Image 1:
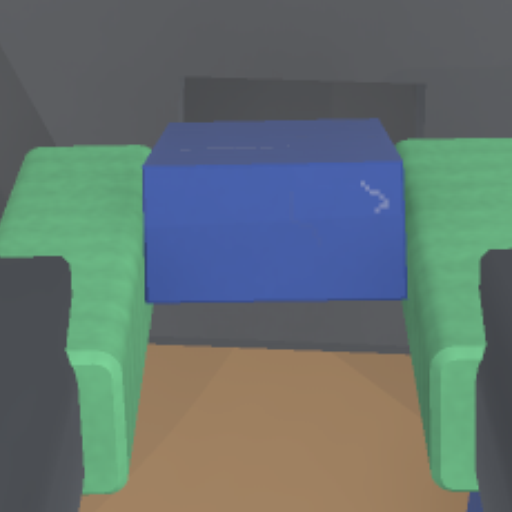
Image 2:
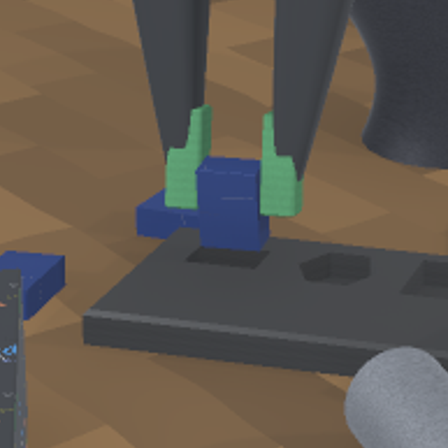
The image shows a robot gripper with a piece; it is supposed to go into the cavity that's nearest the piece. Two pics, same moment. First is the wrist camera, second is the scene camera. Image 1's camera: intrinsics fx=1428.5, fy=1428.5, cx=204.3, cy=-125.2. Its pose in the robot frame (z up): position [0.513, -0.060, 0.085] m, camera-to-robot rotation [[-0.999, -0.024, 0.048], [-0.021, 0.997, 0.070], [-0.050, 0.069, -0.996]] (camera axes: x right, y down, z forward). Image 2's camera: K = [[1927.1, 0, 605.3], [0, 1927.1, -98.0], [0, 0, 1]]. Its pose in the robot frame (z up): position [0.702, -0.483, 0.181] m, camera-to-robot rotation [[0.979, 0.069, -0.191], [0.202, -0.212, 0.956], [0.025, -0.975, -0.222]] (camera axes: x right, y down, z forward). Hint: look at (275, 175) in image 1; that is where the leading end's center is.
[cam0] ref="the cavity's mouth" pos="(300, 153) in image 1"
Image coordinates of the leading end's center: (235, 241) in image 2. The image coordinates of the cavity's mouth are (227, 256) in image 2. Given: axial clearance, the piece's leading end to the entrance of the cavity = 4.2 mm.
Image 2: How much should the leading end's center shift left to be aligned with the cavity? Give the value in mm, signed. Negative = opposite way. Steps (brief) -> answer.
Leading end at (235, 241), cavity at (227, 256)
Gap along the axis ≈ 4.2 mm
Pushed straight in, it lands at (236, 256)
Its miss has a component of 8.0 px right
Scale that way ≈ 3.81 px/mm
Offset = 8.0 / 3.81 = 2.1 mm
=> 2.1
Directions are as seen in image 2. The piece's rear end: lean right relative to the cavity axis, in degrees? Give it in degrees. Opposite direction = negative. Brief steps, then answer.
Leading end at (235, 241)
20 mm back along its center line: (231, 174)
If it were straight, that would be at (234, 170)
The difference has a component of 3.2 px left
At about 3.85 px/mm, that's 3.2 / 3.85 = 0.8 mm
Its rear end leans asin(0.8 / 20) = 2° that way, so its leading end points right
=> -2
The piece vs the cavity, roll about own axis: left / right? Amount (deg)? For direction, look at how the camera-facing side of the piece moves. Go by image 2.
Right, 3 deg
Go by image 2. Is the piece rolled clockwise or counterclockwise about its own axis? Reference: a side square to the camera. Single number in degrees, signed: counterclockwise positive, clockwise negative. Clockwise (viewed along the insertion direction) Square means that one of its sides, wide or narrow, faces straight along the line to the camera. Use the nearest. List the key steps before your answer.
Across its leading end, its midline runs from (206, 239) to (265, 243)
Square to the camera, that would run from (204, 244) to (266, 238)
So it's rolled about 21° clockwise
=> -21
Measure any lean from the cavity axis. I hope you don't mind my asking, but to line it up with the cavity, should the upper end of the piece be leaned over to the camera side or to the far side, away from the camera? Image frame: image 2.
Far side
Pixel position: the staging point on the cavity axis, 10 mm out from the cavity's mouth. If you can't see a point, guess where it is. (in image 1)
(302, 189)
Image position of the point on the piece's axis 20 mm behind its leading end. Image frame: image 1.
(274, 224)
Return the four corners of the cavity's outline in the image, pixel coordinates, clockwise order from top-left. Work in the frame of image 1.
(179, 76), (425, 84), (421, 231), (176, 222)
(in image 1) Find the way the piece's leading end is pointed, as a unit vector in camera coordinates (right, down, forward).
[0.05, 0.05, 1.00]
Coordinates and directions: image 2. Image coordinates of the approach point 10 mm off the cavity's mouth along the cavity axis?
(227, 221)
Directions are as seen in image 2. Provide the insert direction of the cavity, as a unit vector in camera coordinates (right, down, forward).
[-0.03, 0.97, 0.22]
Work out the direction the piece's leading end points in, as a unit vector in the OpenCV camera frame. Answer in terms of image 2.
[-0.01, 0.94, 0.34]
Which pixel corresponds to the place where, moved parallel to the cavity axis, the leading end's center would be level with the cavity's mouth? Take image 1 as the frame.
(275, 160)
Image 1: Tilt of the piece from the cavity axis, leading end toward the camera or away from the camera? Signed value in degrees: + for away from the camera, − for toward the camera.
7
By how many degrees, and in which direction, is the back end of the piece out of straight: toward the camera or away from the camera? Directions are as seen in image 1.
7°, toward the camera
